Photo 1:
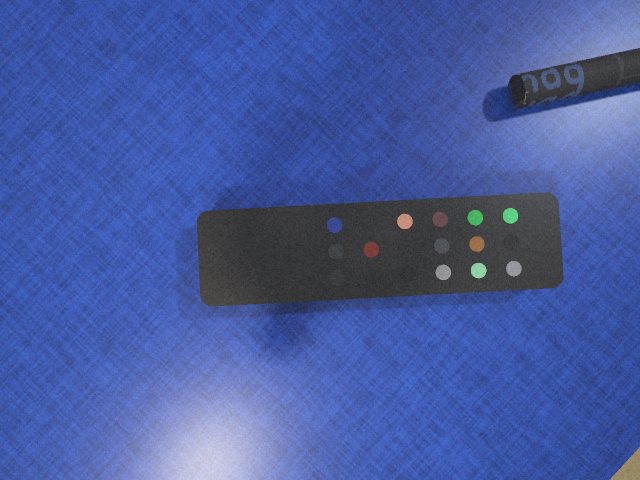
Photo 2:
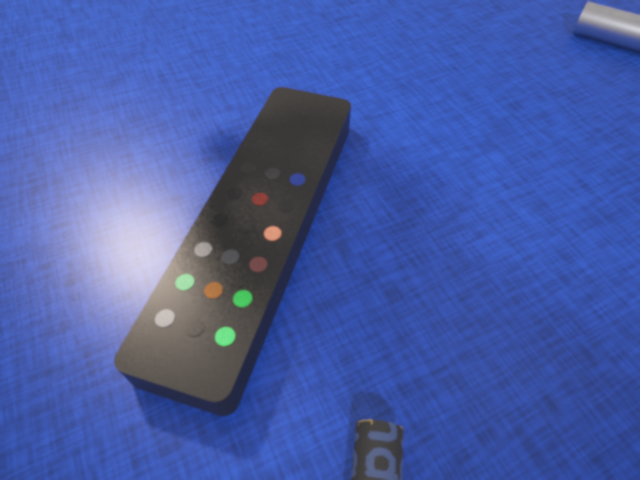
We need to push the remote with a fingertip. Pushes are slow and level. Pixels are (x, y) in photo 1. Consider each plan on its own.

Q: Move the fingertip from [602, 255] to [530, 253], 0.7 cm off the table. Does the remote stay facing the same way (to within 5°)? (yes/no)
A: yes

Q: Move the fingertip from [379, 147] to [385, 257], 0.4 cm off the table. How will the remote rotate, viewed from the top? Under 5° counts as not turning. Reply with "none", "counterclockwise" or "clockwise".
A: clockwise

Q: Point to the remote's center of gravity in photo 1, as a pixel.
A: [377, 249]
